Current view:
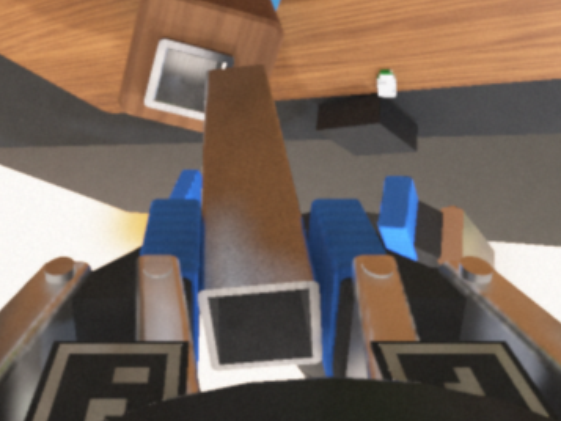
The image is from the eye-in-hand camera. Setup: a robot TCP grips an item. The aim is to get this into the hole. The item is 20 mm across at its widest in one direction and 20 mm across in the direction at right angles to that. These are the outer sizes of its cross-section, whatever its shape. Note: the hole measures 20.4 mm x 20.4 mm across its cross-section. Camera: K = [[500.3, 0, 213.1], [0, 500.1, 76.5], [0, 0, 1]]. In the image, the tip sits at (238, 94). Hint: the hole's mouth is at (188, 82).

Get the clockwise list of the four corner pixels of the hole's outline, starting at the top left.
(167, 49), (223, 64), (208, 113), (154, 99)
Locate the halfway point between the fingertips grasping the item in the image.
(254, 247)
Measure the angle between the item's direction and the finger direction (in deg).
6 deg
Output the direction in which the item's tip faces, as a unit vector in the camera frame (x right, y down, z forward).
[0.00, -0.41, 0.91]
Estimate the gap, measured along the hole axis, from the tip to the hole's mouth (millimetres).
12 mm
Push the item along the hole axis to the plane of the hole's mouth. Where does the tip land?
(236, 79)
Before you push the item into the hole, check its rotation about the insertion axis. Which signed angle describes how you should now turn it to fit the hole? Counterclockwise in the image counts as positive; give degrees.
-23°
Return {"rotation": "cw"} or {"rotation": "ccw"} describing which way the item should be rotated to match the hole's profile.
{"rotation": "cw"}
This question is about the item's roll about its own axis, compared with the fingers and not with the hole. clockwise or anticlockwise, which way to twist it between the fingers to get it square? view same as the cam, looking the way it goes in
clockwise
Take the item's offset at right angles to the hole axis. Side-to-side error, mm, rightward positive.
17 mm
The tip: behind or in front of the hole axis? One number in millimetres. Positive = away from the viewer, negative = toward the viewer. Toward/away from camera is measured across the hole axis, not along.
-1
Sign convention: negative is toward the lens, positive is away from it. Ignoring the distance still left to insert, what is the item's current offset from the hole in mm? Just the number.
-1
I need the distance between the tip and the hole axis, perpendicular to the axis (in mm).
17 mm
